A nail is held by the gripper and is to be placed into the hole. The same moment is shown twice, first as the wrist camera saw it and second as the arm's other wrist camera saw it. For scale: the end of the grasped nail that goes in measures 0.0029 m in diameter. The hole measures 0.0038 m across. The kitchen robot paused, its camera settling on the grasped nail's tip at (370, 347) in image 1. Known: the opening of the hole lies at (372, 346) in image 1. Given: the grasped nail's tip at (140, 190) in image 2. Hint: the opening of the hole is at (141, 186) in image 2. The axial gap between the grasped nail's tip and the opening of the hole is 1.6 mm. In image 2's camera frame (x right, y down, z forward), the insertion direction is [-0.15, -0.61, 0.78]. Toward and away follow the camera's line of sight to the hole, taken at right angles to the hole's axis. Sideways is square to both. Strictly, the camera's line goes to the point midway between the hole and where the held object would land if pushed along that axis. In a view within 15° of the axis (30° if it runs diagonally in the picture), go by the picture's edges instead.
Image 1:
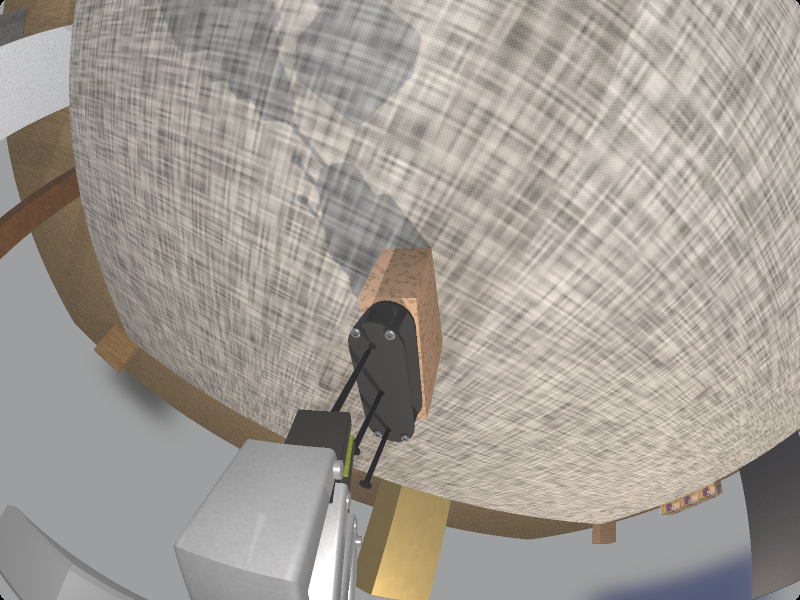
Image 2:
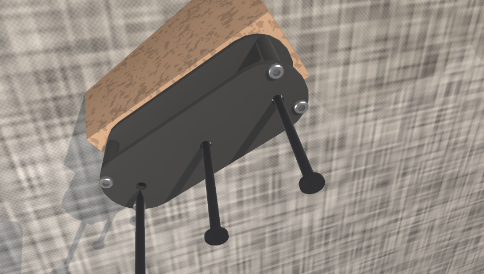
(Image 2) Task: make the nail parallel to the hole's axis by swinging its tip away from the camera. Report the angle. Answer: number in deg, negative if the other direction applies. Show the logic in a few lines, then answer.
Tip at (140, 190)
30 mm back along its center line: (140, 261)
If it were straight, that would be at (133, 264)
The difference has a component of 2.9 px nearer to the camera
At about 2.09 px/mm, that's 2.9 / 2.09 = 1.4 mm
Its back end leans asin(1.4 / 30) = 3° that way, so its tip points further from the camera
=> -3

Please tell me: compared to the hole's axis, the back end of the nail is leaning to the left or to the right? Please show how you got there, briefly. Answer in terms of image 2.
Tip at (140, 190)
30 mm back along its center line: (140, 261)
If it were straight, that would be at (133, 264)
The difference has a component of 6.1 px to the right
At about 3.57 px/mm, that's 6.1 / 3.57 = 1.7 mm
Its back end leans asin(1.7 / 30) = 3° that way, so its tip points to the left
=> Right
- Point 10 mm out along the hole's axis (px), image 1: (364, 358)
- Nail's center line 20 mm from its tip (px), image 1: (353, 377)
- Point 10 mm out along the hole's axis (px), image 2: (139, 207)
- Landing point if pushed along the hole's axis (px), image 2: (140, 187)
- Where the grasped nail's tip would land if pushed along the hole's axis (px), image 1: (371, 345)

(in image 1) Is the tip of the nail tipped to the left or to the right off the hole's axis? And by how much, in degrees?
Left, 2°

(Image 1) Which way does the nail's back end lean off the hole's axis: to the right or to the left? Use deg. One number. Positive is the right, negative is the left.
2
